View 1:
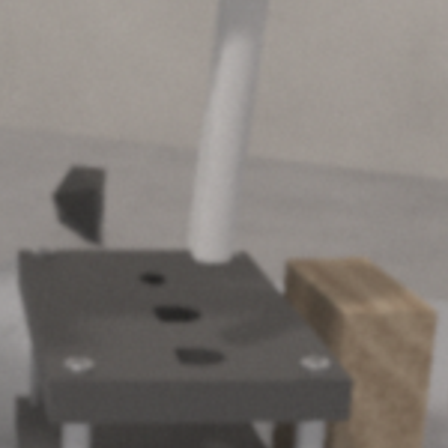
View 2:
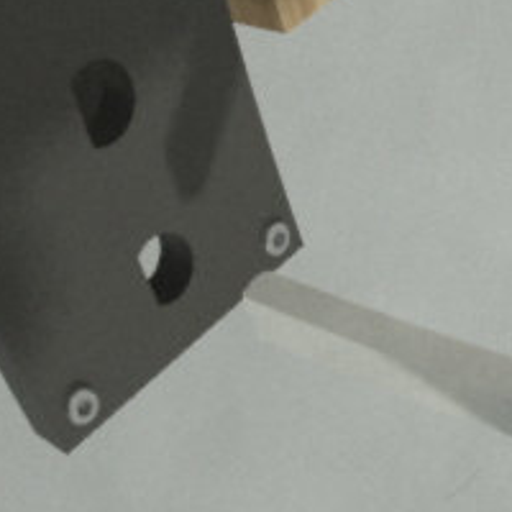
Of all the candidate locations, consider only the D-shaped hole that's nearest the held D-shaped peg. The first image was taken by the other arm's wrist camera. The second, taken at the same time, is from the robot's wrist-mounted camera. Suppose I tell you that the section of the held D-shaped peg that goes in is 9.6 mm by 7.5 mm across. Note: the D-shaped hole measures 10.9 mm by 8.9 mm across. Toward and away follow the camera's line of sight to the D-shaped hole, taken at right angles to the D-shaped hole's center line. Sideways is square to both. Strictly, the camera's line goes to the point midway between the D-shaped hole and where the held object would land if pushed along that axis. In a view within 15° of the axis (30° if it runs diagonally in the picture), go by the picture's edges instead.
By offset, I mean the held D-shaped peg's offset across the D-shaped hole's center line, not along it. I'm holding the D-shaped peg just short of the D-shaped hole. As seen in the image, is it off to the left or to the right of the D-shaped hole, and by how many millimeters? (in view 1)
To the right, 0.9 mm

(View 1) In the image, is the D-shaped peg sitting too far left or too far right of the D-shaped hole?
Right

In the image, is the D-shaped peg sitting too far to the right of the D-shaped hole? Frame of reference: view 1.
Yes

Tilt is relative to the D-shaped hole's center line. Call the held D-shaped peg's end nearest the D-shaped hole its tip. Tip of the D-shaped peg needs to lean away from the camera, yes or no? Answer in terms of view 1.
No

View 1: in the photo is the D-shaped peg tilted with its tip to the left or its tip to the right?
left
